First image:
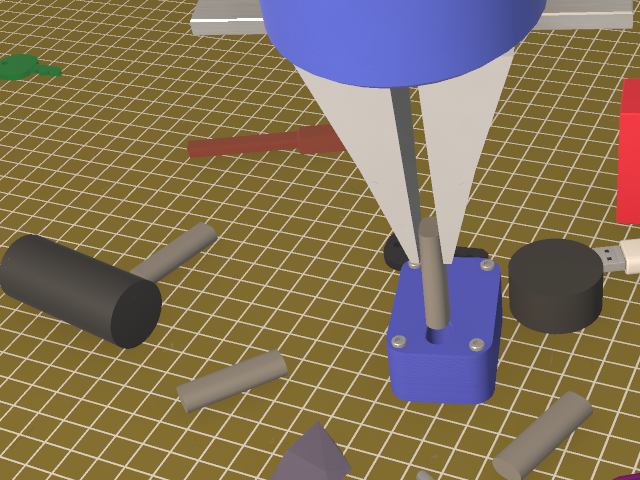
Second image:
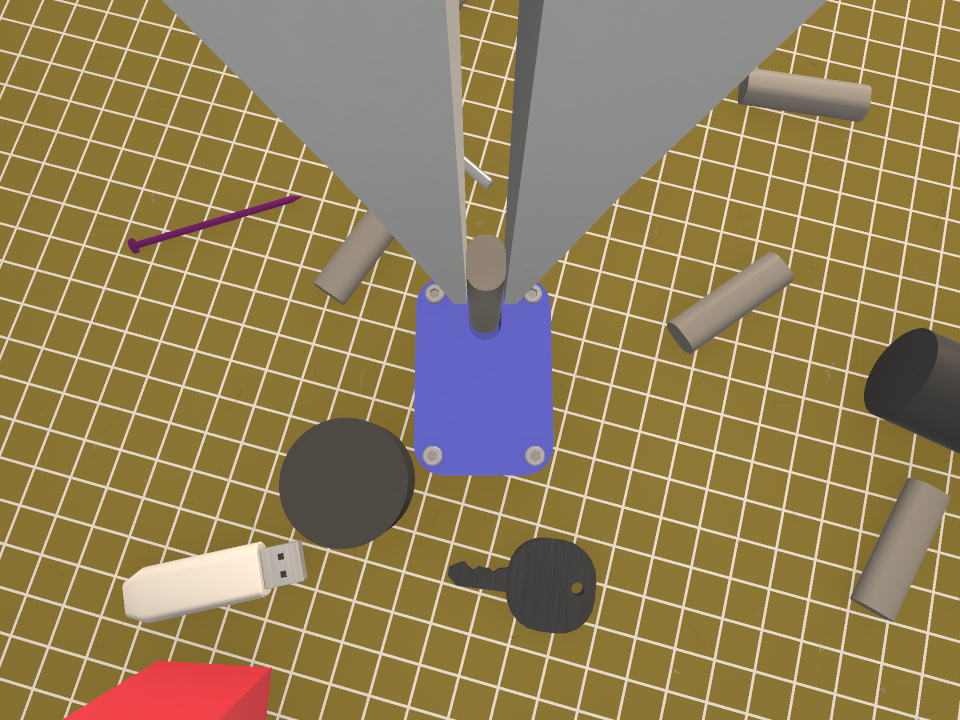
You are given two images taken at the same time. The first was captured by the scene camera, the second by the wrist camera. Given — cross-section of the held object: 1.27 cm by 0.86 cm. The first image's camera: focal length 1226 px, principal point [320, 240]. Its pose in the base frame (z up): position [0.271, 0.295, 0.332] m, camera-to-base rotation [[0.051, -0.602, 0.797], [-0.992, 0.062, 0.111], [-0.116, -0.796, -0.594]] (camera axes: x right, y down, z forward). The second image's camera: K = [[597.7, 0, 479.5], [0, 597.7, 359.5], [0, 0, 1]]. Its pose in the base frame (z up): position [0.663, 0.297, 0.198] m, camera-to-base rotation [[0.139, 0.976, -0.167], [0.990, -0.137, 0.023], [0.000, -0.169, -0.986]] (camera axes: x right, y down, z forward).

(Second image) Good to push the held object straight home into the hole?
Yes. It's lined up and straight, so slide it straight in.
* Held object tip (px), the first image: [438, 318]
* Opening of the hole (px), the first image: [439, 331]
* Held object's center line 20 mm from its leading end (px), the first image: [434, 276]
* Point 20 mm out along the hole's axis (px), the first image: [435, 291]
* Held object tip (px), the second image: [484, 311]
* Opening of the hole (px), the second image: [484, 317]
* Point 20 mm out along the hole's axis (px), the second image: [485, 299]
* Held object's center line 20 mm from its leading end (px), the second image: [485, 291]
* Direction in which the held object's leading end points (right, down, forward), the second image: [0.00, 0.17, 0.99]
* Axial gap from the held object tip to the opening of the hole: 7.0 mm
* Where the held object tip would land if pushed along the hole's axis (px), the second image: [484, 317]
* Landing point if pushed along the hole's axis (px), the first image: [439, 332]
